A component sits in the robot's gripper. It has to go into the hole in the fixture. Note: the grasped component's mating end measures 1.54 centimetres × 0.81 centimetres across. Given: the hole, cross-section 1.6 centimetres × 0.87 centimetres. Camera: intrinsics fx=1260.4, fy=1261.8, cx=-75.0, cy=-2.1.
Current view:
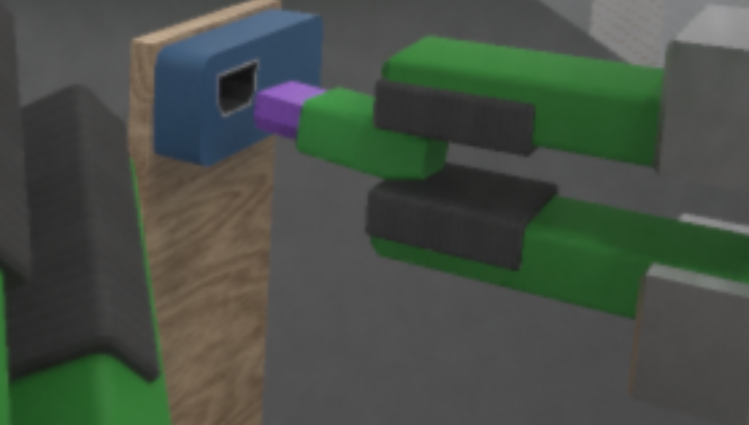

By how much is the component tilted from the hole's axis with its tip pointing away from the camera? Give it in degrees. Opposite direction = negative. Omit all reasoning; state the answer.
-2
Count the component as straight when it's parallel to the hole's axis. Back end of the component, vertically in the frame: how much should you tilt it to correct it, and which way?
5°, up
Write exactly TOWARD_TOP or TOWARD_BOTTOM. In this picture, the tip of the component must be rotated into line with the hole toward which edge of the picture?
TOWARD_BOTTOM
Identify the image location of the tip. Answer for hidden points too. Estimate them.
(270, 104)
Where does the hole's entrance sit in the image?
(237, 88)
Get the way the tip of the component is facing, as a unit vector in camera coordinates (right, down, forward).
[-0.74, -0.22, 0.64]
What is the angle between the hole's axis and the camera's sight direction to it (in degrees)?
63°
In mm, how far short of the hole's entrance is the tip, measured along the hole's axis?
7.9 mm
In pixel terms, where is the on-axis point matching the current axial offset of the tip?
(271, 95)
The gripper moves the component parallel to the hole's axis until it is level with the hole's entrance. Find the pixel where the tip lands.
(236, 97)
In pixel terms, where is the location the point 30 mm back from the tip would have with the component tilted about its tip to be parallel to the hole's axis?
(414, 133)
